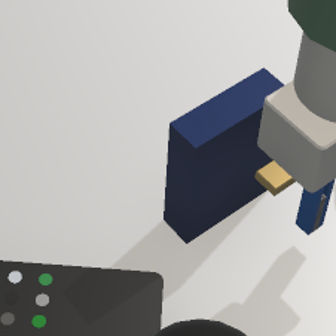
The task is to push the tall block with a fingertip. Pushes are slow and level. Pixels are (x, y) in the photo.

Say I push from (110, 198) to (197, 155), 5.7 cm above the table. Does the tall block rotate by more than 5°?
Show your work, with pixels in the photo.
In the photo, it goes mostly right.
The center of mass is at (224, 157). Projected to the push's height, it's at (226, 141).
The push's line passes through the center of mass.
Pushing right, through the center of mass, slides it with almost no turn.
Answer: No.
